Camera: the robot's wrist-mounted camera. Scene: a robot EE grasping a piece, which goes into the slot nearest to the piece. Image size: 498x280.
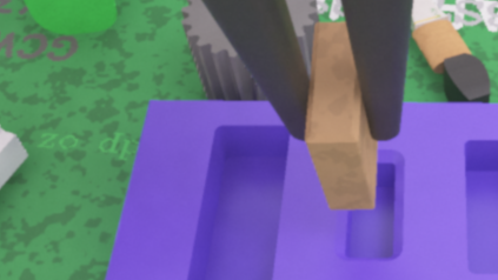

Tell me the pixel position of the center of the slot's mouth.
(370, 202)
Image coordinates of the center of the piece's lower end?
(355, 157)
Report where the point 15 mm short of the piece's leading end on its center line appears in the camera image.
(343, 109)
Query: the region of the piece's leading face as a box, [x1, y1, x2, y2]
[333, 107, 376, 209]
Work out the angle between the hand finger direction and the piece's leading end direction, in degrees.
0
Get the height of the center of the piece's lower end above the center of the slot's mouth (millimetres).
13.4
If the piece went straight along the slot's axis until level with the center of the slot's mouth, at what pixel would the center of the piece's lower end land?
(360, 202)
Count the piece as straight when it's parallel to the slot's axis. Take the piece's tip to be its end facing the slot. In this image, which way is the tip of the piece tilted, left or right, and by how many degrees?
Right, 4 degrees
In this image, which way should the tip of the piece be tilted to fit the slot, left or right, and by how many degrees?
Left, 4 degrees
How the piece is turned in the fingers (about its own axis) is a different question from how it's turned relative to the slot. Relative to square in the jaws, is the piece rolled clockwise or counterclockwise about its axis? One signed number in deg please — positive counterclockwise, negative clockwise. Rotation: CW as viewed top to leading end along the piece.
0
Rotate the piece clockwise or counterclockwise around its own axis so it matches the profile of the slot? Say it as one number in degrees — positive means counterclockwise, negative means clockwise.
1
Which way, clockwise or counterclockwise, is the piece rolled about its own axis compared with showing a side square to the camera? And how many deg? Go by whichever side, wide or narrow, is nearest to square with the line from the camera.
15° clockwise
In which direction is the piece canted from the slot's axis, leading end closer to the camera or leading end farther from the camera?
farther
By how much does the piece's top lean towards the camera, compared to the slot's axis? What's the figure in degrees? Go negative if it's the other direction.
9
